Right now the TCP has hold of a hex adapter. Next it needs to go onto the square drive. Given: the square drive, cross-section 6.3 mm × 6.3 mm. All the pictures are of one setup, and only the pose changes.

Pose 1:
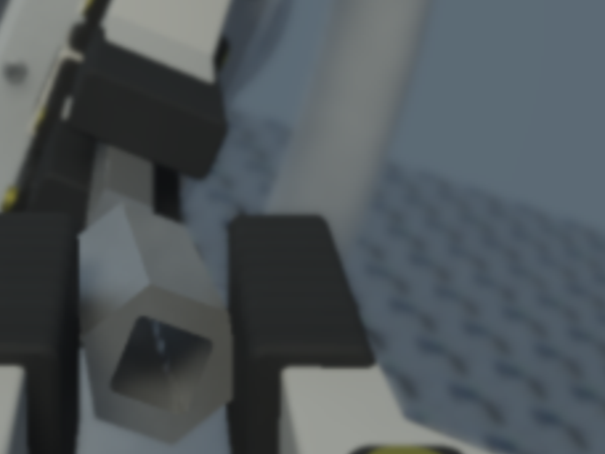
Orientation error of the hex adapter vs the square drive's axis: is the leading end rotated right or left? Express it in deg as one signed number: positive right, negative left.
-6
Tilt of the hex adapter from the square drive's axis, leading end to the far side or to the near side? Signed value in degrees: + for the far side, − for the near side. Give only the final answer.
7
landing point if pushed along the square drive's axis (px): [133, 188]

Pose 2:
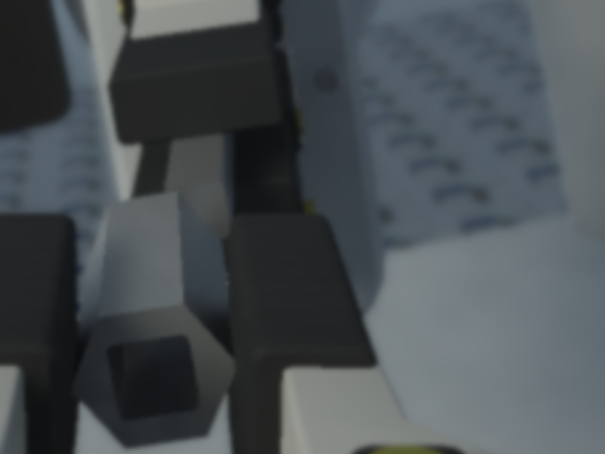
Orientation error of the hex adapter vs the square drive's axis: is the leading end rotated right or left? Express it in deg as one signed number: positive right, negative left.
-4
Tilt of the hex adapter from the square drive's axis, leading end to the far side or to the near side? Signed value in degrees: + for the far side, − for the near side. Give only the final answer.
1
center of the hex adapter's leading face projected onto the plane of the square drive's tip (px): [158, 218]

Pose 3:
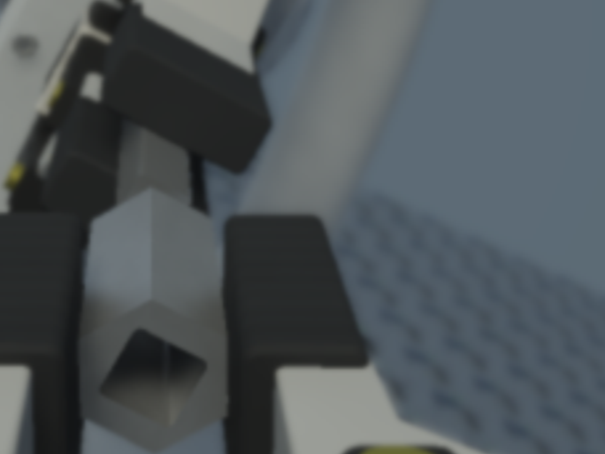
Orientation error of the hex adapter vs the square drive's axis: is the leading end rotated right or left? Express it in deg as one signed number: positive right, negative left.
0
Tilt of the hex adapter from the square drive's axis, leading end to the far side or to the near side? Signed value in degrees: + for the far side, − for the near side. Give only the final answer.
0
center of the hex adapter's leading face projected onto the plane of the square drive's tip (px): [153, 210]

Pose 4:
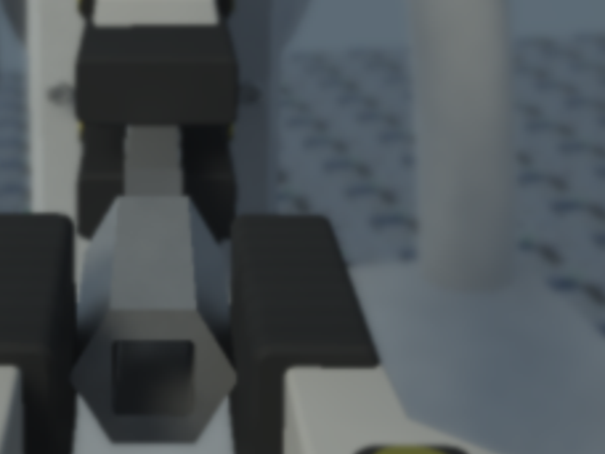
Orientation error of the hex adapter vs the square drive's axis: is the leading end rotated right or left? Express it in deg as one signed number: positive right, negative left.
0
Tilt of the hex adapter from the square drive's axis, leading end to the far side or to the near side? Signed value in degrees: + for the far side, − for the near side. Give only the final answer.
0
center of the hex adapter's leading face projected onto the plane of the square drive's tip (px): [153, 195]

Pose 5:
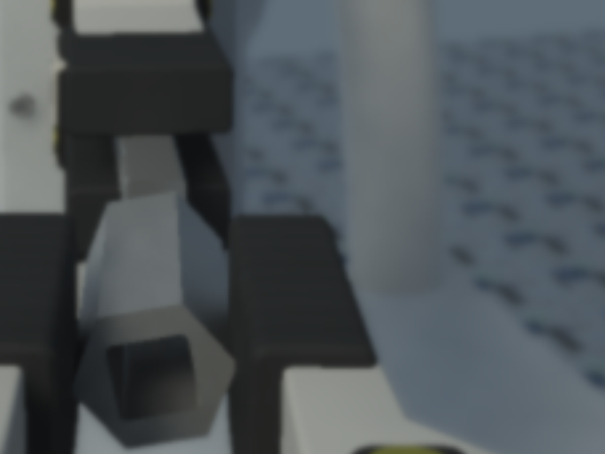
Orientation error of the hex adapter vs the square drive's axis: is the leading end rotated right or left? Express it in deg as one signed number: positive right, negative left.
4
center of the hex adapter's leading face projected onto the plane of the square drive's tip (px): [146, 212]

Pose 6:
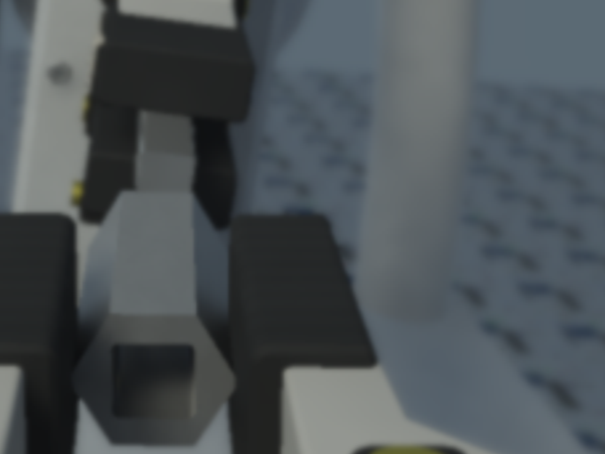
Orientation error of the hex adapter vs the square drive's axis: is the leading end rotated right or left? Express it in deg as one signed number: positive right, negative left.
1
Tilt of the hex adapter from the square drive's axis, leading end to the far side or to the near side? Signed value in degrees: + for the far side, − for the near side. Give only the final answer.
-2
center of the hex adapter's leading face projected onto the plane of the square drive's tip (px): [156, 164]

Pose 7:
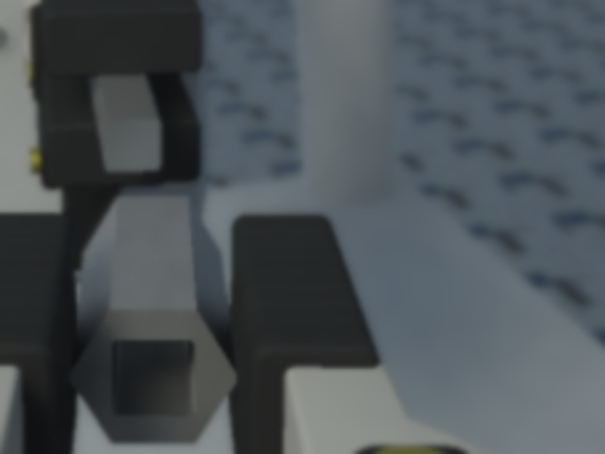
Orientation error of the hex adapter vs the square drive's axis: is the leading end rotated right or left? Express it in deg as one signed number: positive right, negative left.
5
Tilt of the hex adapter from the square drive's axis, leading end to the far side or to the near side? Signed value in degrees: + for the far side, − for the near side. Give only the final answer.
5
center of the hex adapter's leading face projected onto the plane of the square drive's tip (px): [132, 165]

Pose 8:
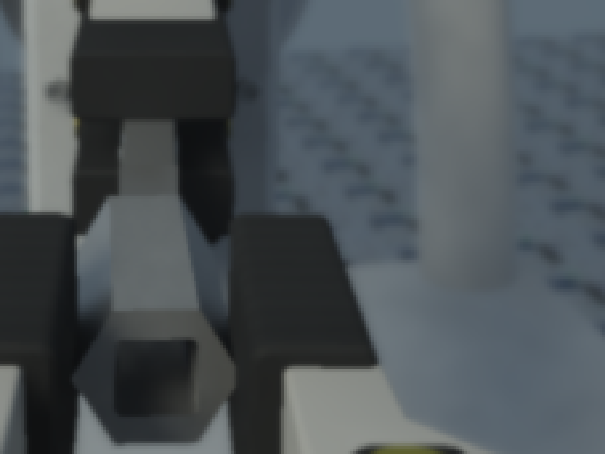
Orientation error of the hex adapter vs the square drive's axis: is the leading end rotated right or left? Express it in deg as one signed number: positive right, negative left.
-3
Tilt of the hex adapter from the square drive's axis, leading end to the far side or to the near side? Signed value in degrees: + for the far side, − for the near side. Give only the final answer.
0
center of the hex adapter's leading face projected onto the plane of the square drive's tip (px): [144, 202]
